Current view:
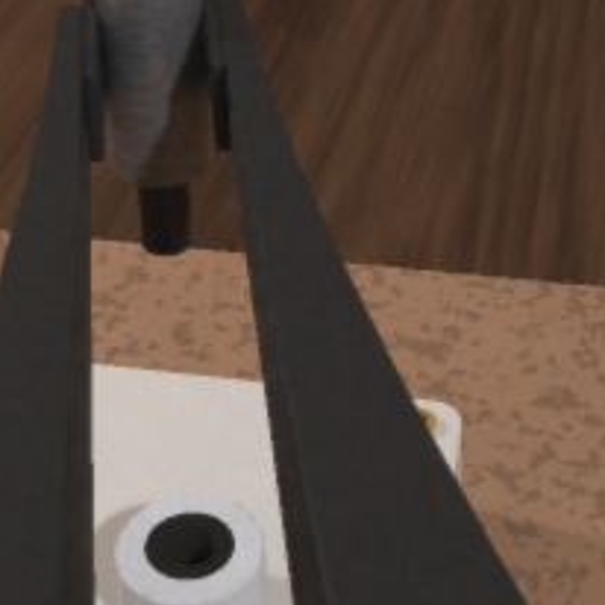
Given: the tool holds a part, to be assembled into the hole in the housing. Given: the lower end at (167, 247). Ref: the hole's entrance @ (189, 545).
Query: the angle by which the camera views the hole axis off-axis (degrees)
45°
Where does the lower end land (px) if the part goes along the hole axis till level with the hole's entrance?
(189, 545)
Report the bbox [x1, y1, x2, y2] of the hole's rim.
[163, 526, 216, 565]
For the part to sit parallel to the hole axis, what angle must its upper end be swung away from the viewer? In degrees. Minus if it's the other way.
0
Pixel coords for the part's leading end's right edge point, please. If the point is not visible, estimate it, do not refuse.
(185, 245)
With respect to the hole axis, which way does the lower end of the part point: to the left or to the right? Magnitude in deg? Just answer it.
0°
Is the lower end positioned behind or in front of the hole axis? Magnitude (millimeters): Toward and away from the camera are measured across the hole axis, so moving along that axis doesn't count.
0 mm
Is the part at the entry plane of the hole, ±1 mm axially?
No
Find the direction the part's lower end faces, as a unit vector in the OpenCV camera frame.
[0.04, 0.89, 0.44]
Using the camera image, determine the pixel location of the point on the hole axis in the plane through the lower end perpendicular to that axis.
(167, 247)
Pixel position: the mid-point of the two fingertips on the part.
(151, 33)
